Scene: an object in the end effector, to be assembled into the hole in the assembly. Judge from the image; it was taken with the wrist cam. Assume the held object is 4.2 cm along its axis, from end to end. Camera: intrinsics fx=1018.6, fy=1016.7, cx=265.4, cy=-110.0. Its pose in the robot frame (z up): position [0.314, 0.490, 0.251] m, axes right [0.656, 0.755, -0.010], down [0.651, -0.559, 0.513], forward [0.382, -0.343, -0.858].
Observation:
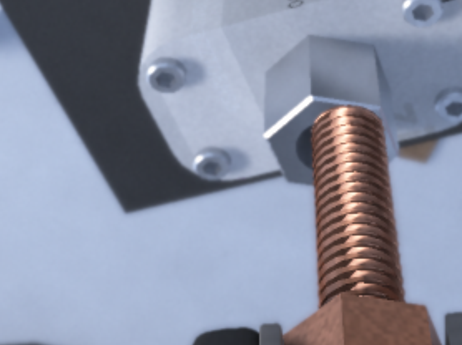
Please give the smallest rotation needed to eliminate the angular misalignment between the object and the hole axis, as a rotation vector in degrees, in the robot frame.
[0, 0, 0]
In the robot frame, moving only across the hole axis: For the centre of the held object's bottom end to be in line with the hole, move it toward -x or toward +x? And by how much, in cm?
0.52 cm +x
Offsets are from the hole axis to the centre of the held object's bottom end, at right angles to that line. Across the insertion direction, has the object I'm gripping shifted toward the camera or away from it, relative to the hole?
It has shifted toward the camera.
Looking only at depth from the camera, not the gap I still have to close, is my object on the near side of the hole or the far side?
It's on the near side.
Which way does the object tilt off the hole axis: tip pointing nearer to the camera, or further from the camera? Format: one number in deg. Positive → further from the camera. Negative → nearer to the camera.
0
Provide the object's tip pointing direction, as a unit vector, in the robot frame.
[0.00, 0.00, -1.00]
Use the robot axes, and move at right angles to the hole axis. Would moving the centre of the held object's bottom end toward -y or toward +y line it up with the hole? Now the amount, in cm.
0.65 cm -y
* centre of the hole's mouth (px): (332, 147)
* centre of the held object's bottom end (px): (347, 130)
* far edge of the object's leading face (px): (349, 156)
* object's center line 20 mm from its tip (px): (357, 252)
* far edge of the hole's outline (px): (334, 173)
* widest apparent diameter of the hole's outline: 74 px
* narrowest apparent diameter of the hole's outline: 54 px
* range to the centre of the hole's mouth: 14.9 cm
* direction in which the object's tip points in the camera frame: [0.01, -0.51, 0.86]
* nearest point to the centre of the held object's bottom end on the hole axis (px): (334, 173)
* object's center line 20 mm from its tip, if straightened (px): (357, 252)
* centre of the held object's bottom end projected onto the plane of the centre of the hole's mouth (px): (345, 104)
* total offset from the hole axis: 0.83 cm
